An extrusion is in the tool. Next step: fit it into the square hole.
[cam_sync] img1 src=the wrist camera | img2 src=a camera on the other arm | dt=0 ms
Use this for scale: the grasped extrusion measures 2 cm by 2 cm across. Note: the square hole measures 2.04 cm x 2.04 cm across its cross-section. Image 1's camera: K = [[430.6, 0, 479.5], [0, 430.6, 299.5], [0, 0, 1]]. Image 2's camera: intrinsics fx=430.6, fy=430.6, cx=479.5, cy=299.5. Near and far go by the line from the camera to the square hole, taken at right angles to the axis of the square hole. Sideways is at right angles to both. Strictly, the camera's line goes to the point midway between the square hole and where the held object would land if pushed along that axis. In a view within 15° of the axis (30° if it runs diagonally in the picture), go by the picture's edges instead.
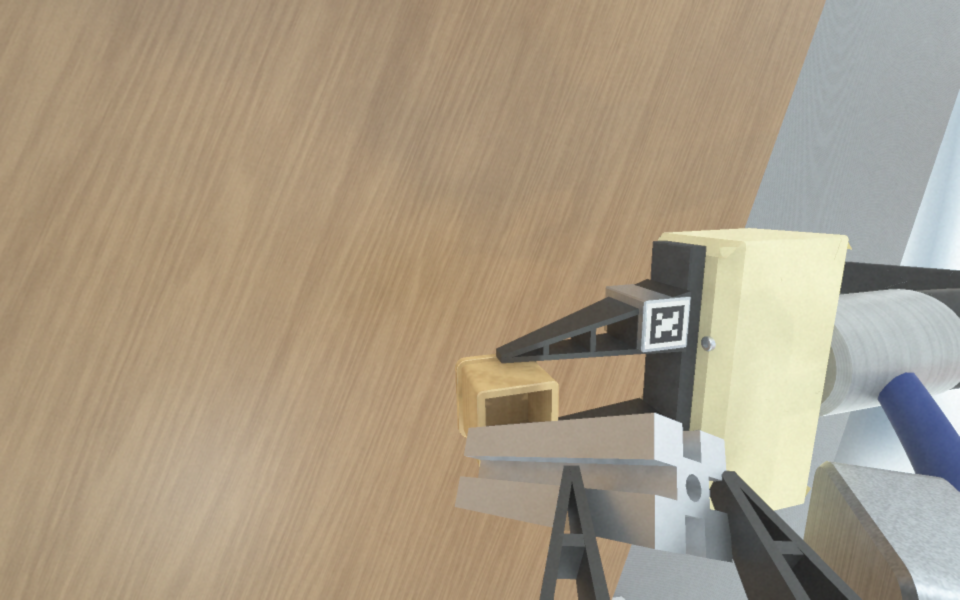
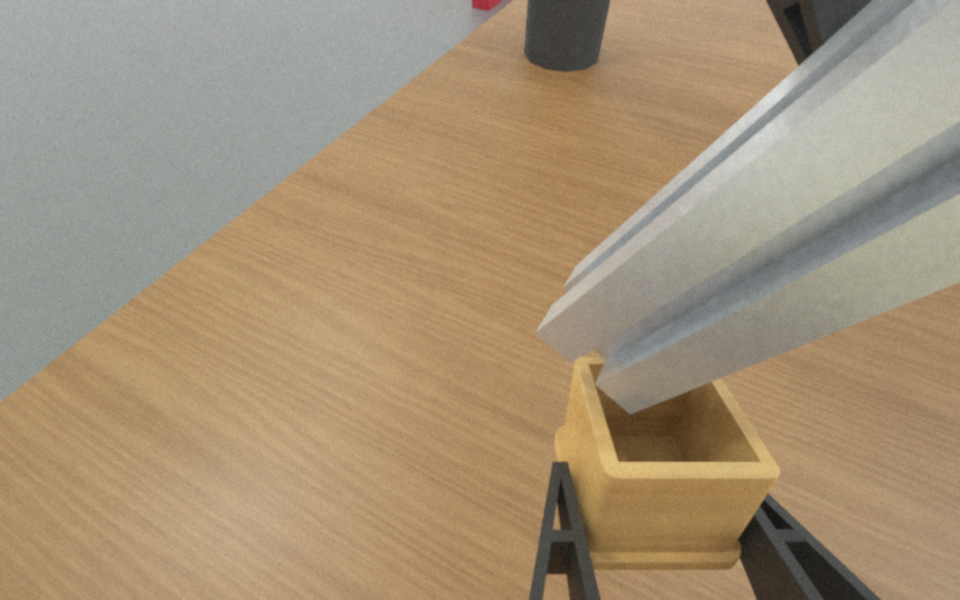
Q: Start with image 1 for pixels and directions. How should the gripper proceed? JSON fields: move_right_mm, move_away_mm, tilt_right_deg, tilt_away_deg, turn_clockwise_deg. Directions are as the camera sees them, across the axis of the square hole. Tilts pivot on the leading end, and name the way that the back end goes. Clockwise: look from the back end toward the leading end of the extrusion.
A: {"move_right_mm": 13.2, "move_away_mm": -3.6, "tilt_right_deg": -31, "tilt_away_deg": 17, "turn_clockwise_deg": -27}
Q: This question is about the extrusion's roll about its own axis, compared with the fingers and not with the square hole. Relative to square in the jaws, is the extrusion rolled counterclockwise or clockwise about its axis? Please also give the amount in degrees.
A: Clockwise, 9.5°
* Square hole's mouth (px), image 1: (519, 425)
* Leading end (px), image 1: (492, 472)
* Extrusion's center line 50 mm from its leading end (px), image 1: (644, 484)
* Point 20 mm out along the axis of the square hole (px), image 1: (546, 465)
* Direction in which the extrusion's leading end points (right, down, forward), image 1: [-0.54, 0.28, 0.80]
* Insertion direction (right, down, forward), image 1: [-0.25, -0.22, 0.94]
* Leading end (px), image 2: (601, 333)
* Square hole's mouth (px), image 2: (664, 407)
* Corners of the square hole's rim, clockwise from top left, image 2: (588, 364), (700, 364), (761, 461), (618, 461)
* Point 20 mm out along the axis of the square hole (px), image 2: (699, 305)
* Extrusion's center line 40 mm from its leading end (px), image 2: (854, 168)
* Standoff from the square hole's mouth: 7 mm
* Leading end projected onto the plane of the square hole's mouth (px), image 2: (595, 363)
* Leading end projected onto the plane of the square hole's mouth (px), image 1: (485, 458)
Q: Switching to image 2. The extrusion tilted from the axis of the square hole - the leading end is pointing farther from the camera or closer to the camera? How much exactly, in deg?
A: Farther, 9.0°
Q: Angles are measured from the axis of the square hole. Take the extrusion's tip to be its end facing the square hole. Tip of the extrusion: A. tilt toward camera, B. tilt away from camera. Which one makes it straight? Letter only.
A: A
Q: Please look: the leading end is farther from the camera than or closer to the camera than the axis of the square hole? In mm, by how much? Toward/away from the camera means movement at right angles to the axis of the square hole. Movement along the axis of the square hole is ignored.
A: Farther, 6 mm
